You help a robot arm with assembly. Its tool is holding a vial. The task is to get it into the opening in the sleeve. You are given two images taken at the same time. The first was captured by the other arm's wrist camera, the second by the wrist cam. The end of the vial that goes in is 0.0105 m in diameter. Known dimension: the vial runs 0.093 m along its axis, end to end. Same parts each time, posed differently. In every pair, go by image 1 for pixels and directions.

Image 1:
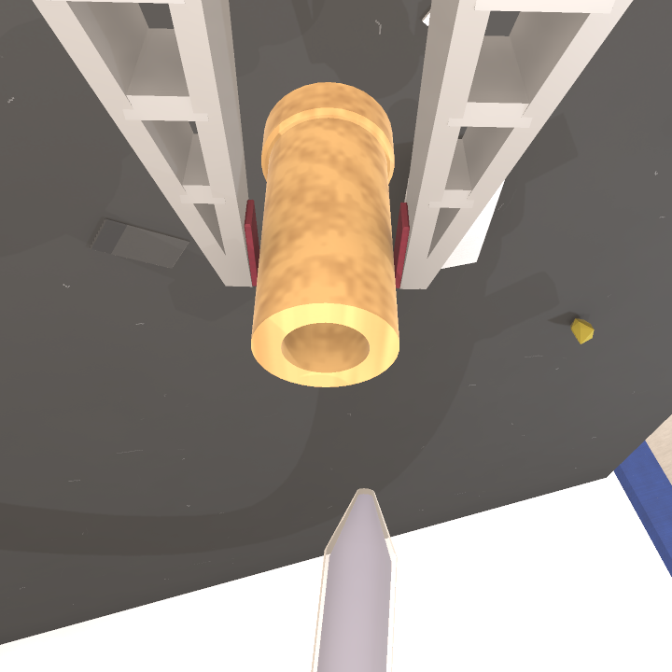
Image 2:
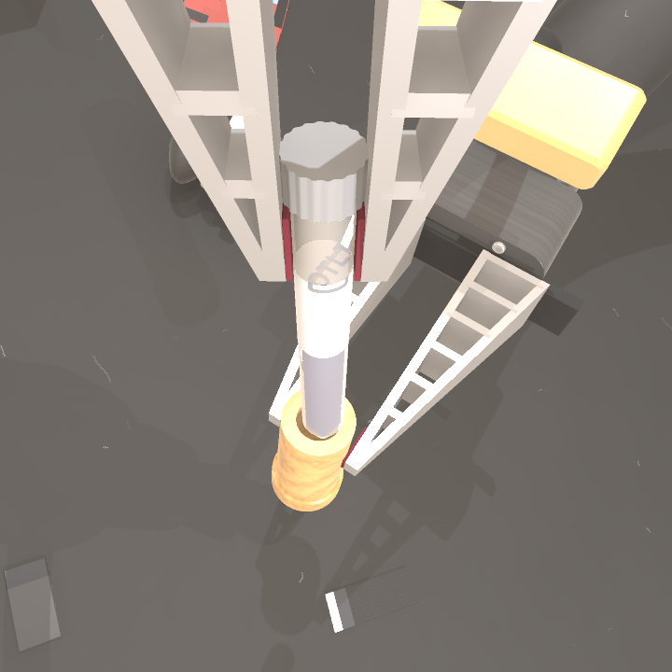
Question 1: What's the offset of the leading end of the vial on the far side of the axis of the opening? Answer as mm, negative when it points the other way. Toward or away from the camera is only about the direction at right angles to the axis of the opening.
11.1
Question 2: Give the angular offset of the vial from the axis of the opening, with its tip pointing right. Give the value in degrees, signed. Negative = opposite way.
6
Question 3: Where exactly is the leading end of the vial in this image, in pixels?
(365, 491)

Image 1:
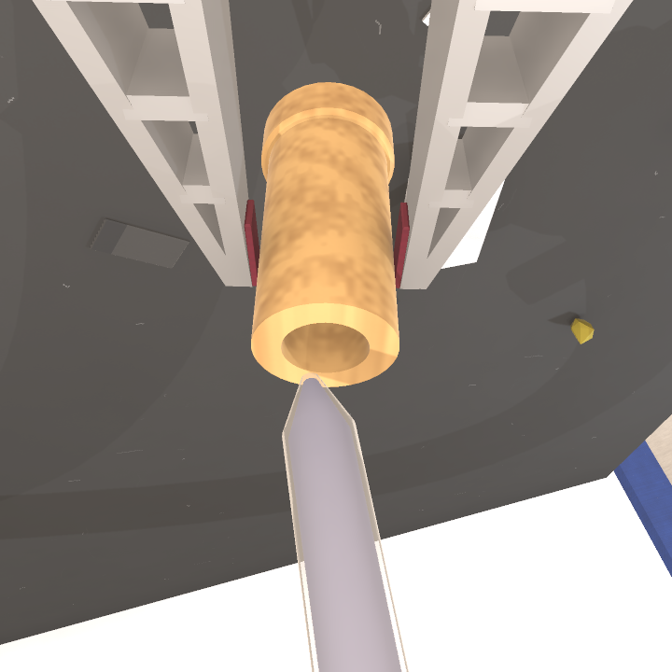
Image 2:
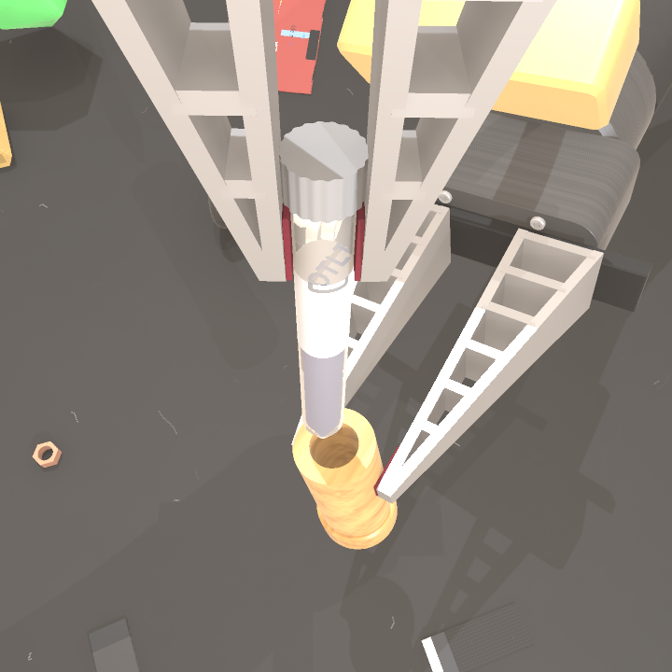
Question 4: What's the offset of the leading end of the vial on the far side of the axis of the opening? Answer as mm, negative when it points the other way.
0.4
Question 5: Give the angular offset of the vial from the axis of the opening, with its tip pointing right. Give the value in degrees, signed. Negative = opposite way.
-9
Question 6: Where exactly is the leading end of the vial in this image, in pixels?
(309, 378)
